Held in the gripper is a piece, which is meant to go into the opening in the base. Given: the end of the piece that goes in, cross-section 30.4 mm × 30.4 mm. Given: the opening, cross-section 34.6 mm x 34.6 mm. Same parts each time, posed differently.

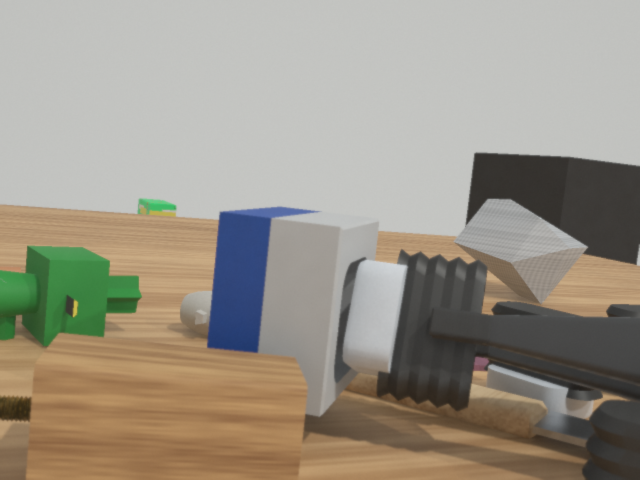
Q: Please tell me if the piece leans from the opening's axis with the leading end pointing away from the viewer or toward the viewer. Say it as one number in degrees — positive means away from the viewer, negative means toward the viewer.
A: -1

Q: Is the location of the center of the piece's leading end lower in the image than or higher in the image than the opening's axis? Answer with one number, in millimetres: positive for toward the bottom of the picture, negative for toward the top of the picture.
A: -0.5

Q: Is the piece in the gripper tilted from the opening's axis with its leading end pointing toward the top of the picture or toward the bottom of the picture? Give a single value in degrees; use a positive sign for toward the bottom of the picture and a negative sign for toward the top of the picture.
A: 0

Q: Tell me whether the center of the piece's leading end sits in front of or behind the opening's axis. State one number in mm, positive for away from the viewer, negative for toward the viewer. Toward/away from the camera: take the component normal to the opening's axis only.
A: 0.5
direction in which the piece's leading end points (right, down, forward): [-0.96, -0.13, 0.23]

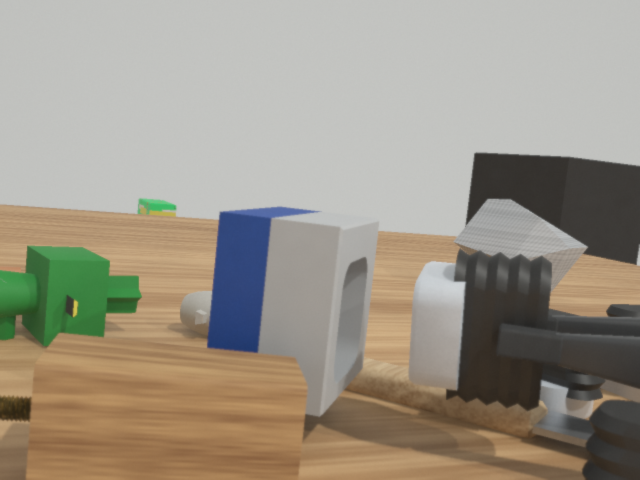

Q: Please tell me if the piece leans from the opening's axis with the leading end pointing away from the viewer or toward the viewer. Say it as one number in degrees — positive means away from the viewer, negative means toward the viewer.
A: 1

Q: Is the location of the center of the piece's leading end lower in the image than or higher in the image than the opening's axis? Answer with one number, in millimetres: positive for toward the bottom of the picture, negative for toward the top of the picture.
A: -2.1

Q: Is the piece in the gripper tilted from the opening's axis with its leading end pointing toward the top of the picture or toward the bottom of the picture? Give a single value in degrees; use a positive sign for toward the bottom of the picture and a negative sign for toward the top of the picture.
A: 2

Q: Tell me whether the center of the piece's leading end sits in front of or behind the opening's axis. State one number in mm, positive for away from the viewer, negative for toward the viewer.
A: -0.9
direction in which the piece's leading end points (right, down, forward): [-0.96, -0.09, 0.26]

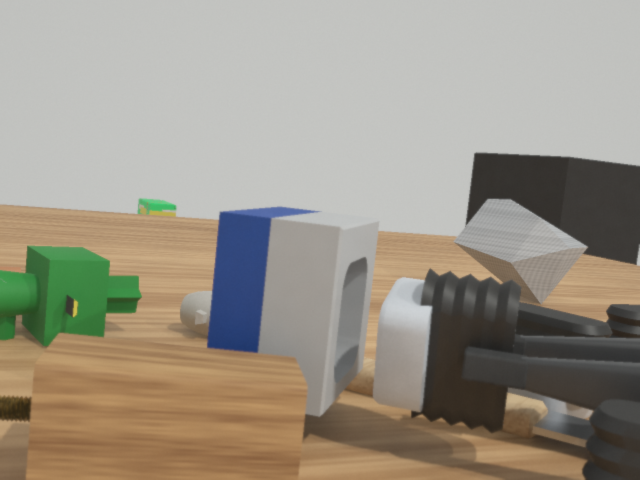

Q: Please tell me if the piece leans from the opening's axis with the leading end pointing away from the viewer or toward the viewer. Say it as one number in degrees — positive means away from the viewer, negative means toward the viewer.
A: 1

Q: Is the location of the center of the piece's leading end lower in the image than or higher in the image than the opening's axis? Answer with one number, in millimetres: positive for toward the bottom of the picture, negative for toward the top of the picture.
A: 4.3

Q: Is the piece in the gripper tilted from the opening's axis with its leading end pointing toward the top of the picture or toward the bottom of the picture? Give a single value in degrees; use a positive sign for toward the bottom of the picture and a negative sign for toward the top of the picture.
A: 0

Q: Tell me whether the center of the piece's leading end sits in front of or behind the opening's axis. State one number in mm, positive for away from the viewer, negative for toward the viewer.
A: -3.7
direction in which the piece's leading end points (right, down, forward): [-0.96, -0.13, 0.26]

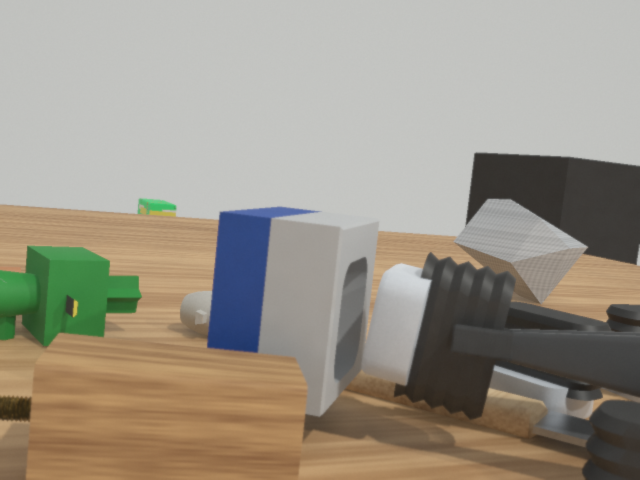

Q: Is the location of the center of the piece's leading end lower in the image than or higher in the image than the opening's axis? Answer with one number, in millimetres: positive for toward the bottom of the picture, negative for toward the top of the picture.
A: -1.9

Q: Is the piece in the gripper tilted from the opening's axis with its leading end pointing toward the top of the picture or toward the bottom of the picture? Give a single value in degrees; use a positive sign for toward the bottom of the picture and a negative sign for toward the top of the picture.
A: -6

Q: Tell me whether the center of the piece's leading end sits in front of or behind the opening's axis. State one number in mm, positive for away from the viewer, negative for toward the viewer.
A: 1.4
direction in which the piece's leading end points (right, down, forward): [-0.94, -0.24, 0.24]

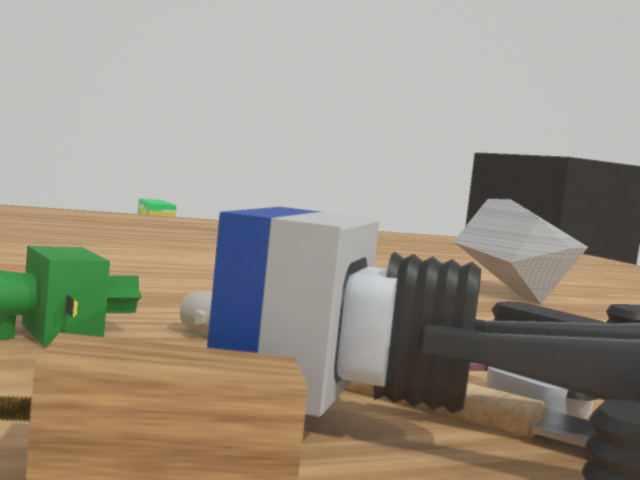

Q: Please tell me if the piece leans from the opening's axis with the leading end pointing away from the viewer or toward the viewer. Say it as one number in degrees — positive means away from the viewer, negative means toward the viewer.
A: 0

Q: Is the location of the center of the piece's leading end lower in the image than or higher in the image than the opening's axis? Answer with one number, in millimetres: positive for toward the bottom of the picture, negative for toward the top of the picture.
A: 0.7

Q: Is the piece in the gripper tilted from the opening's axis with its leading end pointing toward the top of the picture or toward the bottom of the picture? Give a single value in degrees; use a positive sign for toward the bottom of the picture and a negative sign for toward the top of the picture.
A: 0

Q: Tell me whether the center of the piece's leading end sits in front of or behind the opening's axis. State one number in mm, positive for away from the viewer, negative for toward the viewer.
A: 0.3
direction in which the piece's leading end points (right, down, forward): [-0.96, -0.12, 0.25]

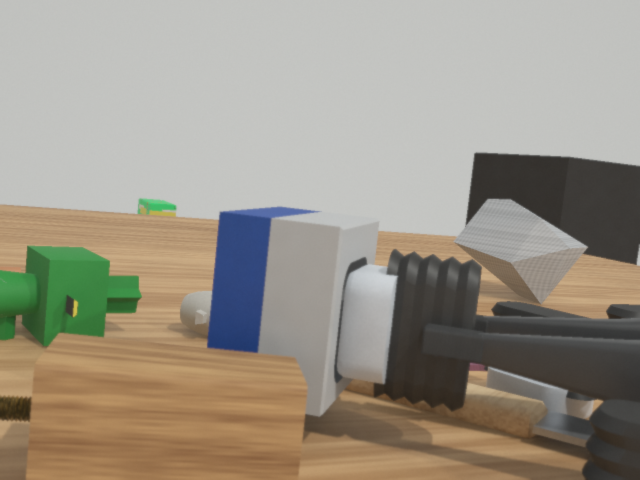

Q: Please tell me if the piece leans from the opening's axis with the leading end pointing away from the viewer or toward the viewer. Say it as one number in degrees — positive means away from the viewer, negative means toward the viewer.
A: 0

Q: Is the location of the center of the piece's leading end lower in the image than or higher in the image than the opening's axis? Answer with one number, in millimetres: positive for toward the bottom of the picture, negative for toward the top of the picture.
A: 0.0

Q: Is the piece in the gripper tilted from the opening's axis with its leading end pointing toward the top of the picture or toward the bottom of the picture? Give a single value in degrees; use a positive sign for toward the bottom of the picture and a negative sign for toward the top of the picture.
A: 0

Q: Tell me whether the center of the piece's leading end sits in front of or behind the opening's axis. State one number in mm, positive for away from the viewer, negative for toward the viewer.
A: 0.0
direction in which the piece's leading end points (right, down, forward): [-0.96, -0.13, 0.25]

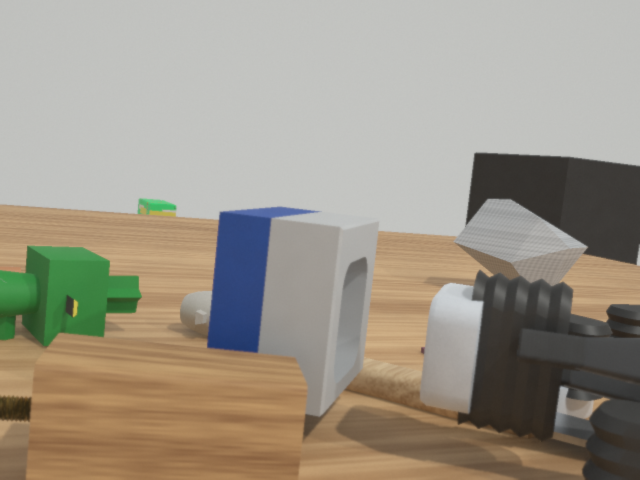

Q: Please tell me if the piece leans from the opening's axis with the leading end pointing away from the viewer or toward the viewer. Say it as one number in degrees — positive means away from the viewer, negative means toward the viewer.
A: 3

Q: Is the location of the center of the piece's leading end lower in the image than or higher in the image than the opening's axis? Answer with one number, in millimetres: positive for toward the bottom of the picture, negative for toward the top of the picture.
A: 2.9

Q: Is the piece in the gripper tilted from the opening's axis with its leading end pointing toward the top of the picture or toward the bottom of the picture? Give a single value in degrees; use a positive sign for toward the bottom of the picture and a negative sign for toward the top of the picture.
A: -1

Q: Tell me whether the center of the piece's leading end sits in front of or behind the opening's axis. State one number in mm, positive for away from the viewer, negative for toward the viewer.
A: -3.5
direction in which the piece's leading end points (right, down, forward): [-0.95, -0.13, 0.30]

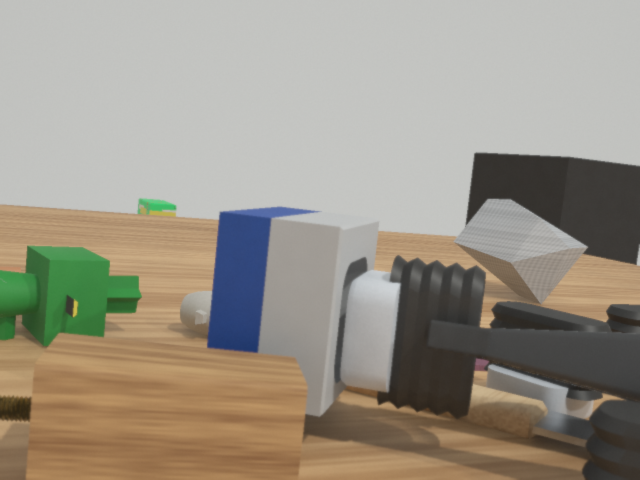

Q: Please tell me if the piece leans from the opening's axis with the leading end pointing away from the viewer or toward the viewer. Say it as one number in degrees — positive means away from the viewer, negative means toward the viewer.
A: 0

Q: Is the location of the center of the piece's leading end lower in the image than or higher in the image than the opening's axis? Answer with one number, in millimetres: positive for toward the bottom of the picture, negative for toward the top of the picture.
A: 1.9

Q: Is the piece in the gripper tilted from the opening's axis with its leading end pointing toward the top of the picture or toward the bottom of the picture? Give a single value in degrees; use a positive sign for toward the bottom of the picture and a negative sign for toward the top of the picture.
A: 0

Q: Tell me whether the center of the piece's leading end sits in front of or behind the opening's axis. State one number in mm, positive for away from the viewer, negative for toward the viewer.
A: -1.8
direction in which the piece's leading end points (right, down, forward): [-0.96, -0.12, 0.25]
